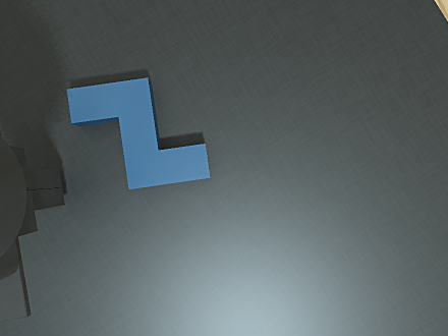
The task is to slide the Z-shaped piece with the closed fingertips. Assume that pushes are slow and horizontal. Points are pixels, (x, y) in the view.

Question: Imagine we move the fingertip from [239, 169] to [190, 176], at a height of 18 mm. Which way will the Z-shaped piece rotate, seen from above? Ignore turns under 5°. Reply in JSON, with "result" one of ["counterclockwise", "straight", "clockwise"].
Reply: {"result": "clockwise"}
